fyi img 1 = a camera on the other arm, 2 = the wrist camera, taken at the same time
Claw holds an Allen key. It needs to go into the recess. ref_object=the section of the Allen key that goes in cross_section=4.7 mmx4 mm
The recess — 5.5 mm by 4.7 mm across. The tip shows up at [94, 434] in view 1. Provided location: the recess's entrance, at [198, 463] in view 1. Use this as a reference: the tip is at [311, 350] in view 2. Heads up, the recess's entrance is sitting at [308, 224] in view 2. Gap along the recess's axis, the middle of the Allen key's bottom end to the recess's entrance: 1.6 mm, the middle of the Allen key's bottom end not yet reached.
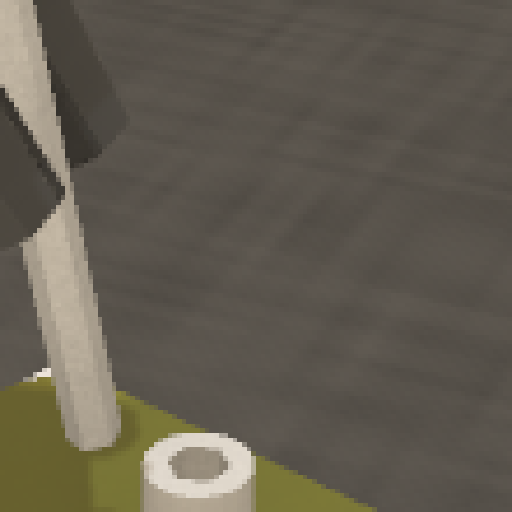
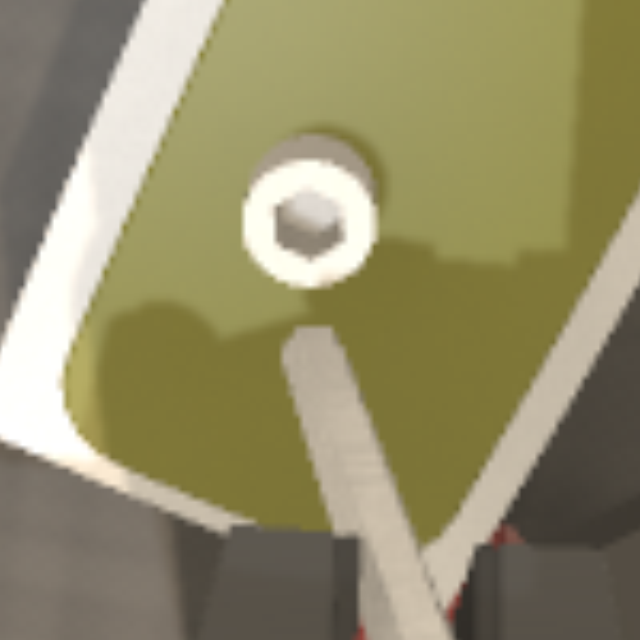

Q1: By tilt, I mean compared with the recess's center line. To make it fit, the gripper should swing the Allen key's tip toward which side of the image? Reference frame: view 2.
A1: Right
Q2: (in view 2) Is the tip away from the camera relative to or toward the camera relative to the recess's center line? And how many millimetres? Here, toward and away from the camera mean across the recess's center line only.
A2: 8.8 mm away
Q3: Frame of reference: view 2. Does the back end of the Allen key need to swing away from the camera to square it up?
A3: No
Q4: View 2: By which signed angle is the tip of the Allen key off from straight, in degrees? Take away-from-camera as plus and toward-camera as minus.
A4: -4°
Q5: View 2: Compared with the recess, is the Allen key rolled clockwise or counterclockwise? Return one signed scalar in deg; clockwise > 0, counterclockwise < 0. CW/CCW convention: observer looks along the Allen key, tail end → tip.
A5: -20
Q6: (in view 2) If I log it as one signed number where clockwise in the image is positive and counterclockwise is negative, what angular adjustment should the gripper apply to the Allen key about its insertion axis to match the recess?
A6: 20°
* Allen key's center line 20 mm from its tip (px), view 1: [54, 250]
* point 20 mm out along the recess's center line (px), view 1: [201, 254]
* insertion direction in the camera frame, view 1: [-0.04, 0.88, 0.47]
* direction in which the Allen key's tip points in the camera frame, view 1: [0.09, 0.78, 0.61]
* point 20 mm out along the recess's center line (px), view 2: [296, 340]
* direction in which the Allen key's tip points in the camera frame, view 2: [-0.17, -0.40, 0.90]
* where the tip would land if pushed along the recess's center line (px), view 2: [312, 341]
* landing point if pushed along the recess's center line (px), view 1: [95, 450]
